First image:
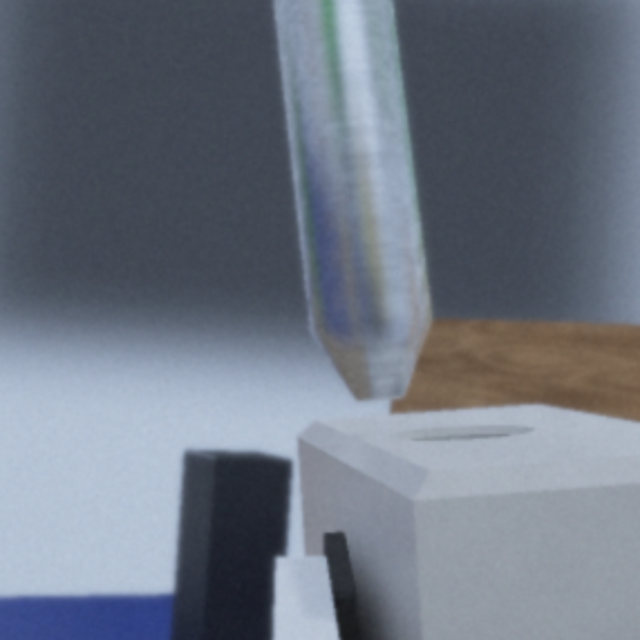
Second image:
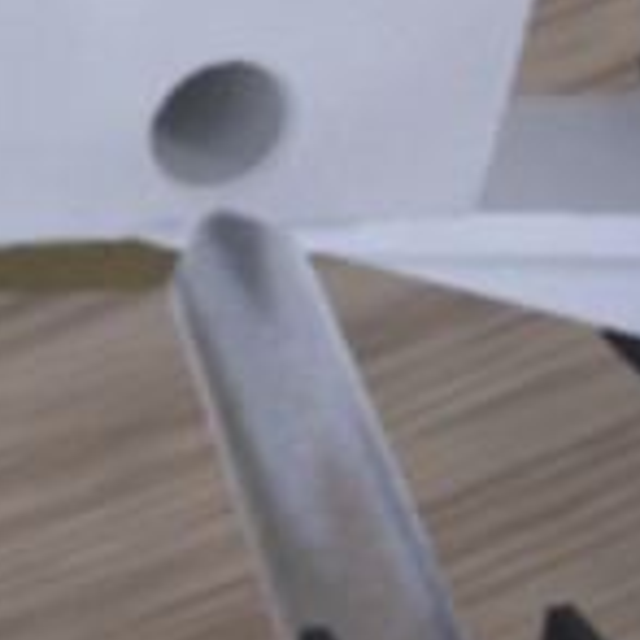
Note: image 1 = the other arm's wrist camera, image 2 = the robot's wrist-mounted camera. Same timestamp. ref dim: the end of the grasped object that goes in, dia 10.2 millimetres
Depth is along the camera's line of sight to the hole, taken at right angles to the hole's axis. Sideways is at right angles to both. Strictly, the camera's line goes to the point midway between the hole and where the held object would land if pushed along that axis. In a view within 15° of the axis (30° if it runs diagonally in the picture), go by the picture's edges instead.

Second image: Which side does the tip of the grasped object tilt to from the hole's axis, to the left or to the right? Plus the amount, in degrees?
right, 7°
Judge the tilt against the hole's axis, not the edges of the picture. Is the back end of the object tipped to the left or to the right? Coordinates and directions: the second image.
left
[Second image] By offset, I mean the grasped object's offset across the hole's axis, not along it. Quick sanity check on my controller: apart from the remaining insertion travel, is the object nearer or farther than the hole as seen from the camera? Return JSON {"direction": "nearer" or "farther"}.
{"direction": "farther"}
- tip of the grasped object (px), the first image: (380, 399)
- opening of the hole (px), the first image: (460, 432)
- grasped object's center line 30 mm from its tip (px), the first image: (338, 53)
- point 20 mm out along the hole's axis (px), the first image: (444, 193)
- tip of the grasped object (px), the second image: (219, 231)
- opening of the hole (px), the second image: (222, 130)
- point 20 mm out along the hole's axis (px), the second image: (334, 291)
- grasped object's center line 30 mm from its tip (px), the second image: (327, 517)
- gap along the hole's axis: 3 mm
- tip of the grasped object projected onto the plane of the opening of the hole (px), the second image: (203, 206)
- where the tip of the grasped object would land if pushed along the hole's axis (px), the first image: (382, 437)
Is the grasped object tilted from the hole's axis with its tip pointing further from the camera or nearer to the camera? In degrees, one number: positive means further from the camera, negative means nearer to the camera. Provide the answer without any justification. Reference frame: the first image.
-7
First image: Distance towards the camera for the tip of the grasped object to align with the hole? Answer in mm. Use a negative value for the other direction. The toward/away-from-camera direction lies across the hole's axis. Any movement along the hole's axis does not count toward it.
-1
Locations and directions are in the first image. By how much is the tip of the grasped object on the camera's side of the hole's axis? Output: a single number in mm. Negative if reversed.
1
